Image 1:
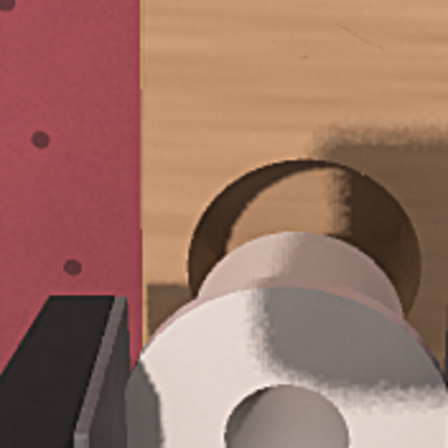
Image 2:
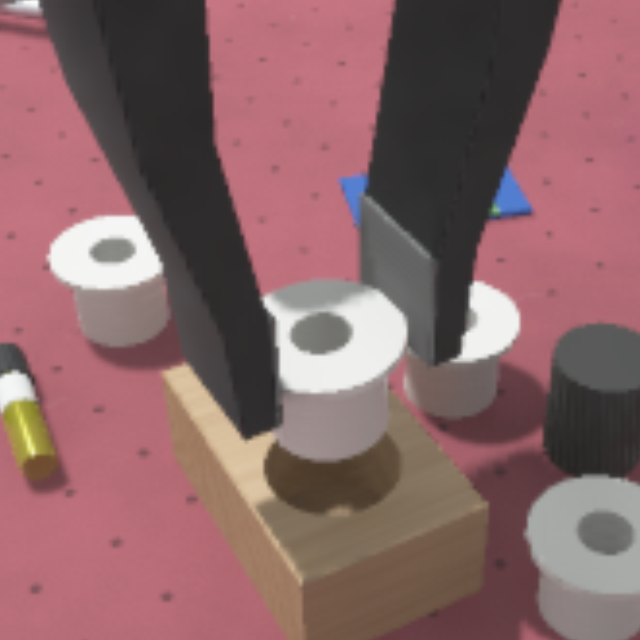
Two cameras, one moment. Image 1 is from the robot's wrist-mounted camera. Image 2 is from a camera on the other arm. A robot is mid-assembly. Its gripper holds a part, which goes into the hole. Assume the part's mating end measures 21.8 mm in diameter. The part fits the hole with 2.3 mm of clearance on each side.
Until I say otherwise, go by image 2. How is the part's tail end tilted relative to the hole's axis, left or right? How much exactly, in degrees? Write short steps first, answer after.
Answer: Leading end at (329, 417)
20 mm back along its center line: (321, 336)
If it were straight, that would be at (327, 333)
The difference has a component of 5.6 px left
At about 5.82 px/mm, that's 5.6 / 5.82 = 1.0 mm
Its tail end leans asin(1.0 / 20) = 3° that way, so its leading end points right
So: Left, 3 deg
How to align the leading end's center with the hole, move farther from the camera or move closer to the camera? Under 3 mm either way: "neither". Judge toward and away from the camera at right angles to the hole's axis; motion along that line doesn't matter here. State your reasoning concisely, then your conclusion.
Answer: Image 2: leading end at (329, 417), hole at (333, 464)
Image 1: leading end at (298, 329), hole at (304, 269)
Let g be the gap along the axis, d the offset away from image 2's camera, and s the offset to the right in image 2
s ≈ -0.4 mm
In image 2 it looks 8.6 mm out along the axis: 0.7 g + 0.71 d = 8.6
In image 1 it looks 6.1 mm out along the axis: 0.42 g - 0.79 d + 0.45 s = 6.1
Solving: g = 13.2 mm, d = -0.9 mm
So: neither
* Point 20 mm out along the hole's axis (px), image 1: (306, 355)
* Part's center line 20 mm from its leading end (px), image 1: (287, 435)
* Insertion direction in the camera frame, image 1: [0.00, -0.33, 0.94]
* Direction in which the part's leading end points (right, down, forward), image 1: [0.06, -0.33, 0.94]
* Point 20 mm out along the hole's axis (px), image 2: (331, 386)
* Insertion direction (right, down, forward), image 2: [-0.02, 0.74, 0.68]
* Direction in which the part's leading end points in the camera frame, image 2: [0.02, 0.71, 0.70]
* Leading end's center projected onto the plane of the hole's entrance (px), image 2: (331, 467)
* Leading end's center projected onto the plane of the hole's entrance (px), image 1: (297, 274)
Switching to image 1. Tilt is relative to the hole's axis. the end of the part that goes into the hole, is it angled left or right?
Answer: right
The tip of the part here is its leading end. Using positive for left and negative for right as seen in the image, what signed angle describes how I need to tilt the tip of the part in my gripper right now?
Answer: 3°
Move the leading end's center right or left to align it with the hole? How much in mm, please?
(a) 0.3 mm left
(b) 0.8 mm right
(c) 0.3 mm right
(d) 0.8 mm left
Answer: b
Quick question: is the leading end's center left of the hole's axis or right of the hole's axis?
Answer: Left
